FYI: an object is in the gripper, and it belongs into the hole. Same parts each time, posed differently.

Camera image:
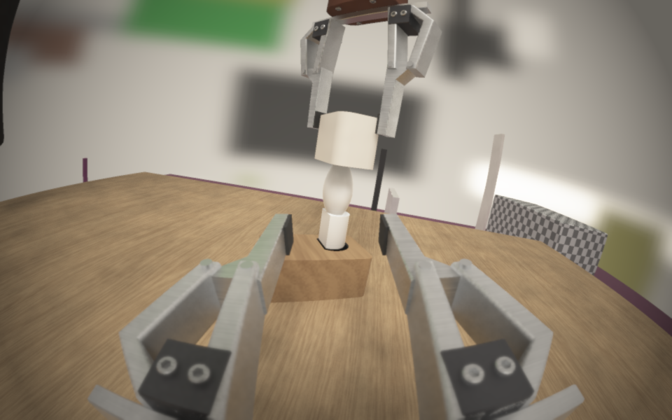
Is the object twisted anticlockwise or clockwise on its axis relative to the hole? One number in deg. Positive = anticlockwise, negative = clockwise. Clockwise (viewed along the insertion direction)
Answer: 0
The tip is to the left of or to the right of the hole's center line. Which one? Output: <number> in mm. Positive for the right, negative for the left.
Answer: -1.1
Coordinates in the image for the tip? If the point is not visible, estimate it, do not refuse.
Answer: [329, 243]
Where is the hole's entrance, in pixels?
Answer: [331, 243]
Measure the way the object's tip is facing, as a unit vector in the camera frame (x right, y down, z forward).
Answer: [-0.14, 0.96, 0.24]

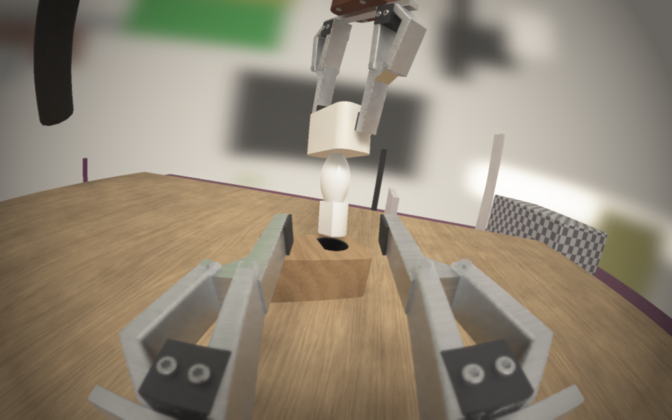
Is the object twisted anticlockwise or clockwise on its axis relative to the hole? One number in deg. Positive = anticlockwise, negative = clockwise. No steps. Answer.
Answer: 13
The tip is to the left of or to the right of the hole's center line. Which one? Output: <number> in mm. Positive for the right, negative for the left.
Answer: -0.8
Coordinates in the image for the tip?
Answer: [331, 234]
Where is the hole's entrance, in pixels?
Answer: [331, 243]
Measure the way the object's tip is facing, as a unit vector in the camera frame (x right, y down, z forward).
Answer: [-0.07, 1.00, 0.05]

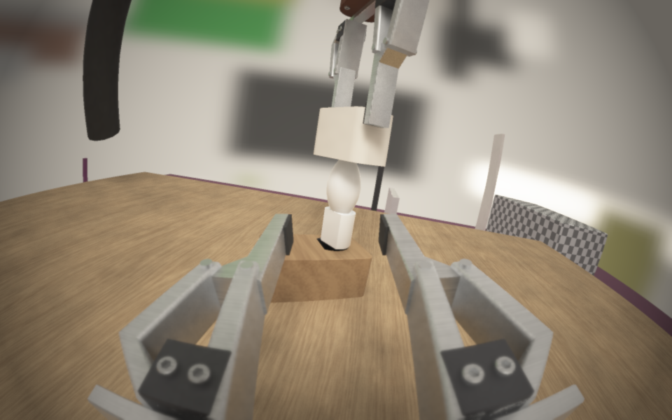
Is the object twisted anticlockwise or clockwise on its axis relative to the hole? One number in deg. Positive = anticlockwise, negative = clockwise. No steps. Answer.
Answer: 18
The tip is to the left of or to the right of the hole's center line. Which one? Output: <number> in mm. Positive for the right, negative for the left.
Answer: 3.1
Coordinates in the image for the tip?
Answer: [334, 243]
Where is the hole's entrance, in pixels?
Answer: [331, 243]
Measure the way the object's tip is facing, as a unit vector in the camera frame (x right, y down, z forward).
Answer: [-0.14, 0.96, 0.24]

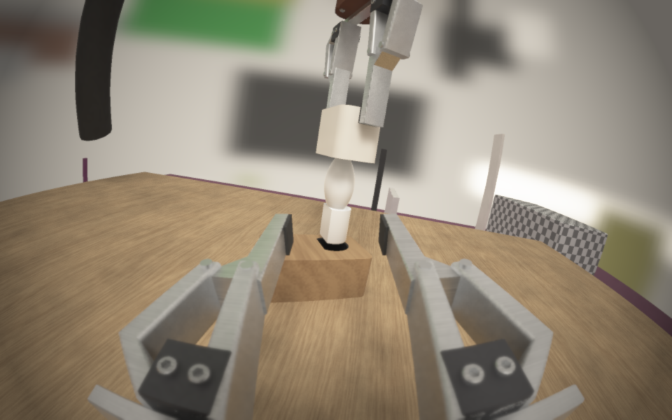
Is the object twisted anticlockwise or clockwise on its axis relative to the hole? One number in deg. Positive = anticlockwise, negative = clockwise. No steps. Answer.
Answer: 0
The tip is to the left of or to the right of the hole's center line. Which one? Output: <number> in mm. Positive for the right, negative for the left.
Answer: -0.6
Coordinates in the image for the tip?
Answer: [331, 238]
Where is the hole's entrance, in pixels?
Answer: [331, 243]
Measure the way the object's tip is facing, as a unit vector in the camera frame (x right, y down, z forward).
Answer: [-0.14, 0.96, 0.23]

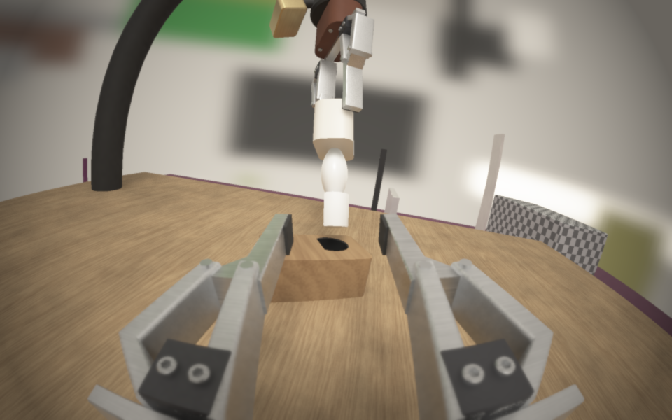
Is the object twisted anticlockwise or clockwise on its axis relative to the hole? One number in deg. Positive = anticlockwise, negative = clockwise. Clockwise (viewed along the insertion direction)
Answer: -26
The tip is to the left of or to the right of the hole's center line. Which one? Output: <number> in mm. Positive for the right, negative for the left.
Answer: -0.2
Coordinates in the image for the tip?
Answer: [333, 227]
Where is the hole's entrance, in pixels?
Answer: [331, 243]
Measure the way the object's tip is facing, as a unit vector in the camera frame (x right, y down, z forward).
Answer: [-0.02, 0.99, -0.14]
